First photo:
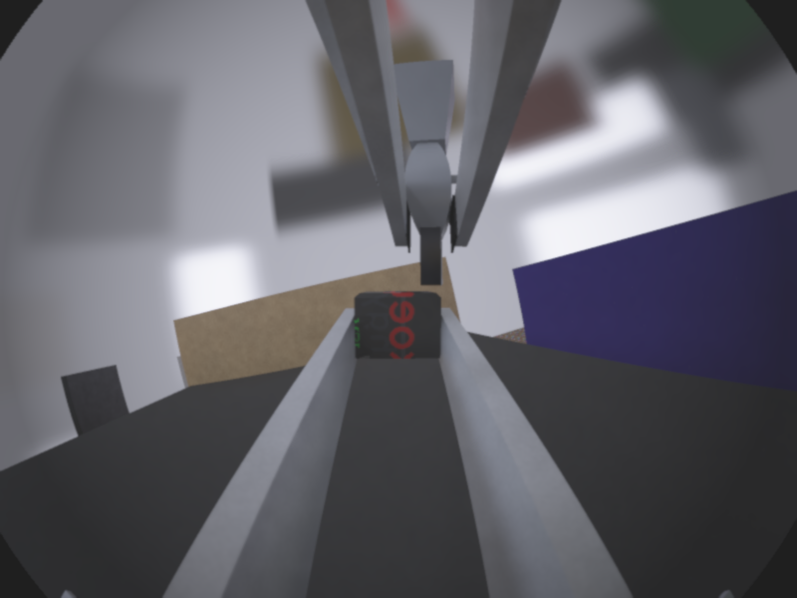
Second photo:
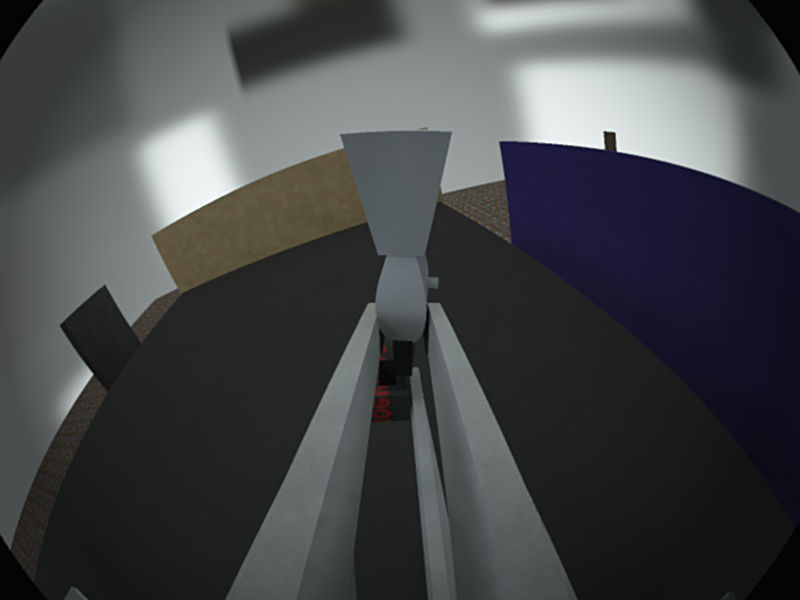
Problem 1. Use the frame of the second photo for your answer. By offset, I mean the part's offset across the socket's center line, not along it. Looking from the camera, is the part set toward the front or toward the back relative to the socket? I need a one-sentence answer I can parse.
It is set toward the back.
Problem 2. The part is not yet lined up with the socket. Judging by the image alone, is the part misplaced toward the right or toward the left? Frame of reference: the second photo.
Toward the right
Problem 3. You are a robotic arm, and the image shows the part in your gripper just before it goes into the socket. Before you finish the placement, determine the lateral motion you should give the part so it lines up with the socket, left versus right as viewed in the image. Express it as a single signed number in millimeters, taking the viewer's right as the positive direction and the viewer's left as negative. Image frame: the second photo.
-7.9 mm
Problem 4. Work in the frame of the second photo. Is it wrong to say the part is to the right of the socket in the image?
No
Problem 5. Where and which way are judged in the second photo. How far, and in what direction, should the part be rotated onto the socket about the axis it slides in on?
11 degrees counterclockwise
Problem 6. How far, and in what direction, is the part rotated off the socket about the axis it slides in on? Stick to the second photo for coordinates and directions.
11 degrees clockwise
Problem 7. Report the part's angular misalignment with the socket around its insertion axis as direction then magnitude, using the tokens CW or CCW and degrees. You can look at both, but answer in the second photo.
CW 11
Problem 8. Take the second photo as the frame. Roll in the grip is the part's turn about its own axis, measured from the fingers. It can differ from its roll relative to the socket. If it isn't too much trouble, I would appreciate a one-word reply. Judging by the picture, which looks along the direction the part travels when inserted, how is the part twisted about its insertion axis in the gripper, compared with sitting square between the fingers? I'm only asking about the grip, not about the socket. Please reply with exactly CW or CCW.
CW
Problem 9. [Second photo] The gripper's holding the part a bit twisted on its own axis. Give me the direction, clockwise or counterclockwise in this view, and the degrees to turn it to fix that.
Counterclockwise, 6°
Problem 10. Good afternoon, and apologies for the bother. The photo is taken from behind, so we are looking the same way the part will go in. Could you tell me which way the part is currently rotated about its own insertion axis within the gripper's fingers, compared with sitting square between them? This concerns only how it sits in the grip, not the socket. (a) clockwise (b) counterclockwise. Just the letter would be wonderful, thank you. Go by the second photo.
a
